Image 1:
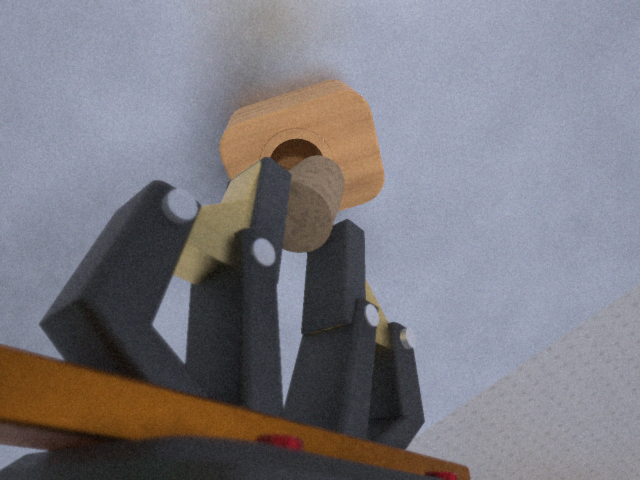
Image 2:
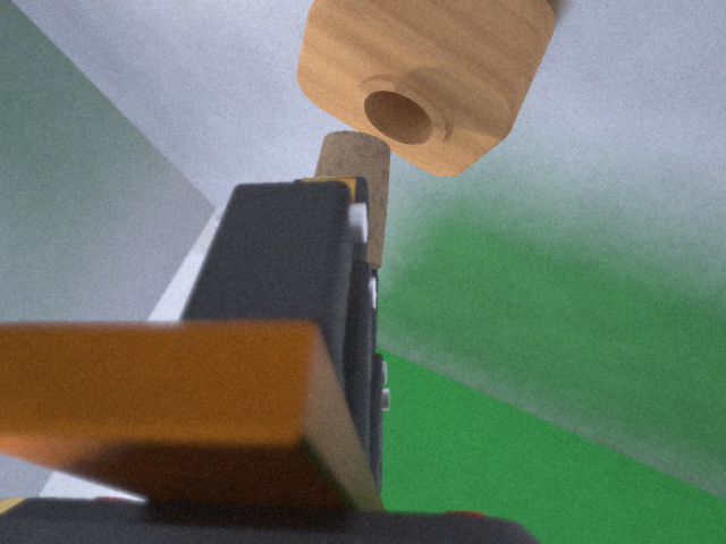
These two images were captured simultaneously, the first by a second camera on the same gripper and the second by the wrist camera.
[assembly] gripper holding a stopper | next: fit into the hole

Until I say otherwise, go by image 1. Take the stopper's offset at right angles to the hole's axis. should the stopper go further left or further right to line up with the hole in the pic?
further left

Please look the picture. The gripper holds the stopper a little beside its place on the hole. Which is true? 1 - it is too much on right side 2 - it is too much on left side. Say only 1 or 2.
1

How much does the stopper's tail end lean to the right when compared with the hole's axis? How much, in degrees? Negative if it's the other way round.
-19

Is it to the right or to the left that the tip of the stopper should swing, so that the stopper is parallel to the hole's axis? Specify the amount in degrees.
19° left

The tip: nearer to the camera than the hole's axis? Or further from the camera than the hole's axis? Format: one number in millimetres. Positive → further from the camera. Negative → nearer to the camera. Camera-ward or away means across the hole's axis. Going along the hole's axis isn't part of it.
1.6

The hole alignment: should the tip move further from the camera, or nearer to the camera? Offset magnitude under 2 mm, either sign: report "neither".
neither
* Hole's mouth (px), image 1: (296, 166)
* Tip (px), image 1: (319, 180)
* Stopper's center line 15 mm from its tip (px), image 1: (304, 202)
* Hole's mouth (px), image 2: (398, 119)
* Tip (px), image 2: (357, 145)
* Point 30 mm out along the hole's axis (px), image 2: (336, 237)
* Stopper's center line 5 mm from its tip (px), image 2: (353, 169)
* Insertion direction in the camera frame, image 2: [0.43, -0.87, 0.26]
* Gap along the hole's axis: 11.4 mm
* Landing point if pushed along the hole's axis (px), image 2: (380, 102)
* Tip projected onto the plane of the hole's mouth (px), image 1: (315, 167)

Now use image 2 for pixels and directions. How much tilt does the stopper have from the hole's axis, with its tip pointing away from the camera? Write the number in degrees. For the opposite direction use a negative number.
-6

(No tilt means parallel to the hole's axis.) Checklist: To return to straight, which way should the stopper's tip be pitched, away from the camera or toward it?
The tip should be pitched 6° away from the camera.
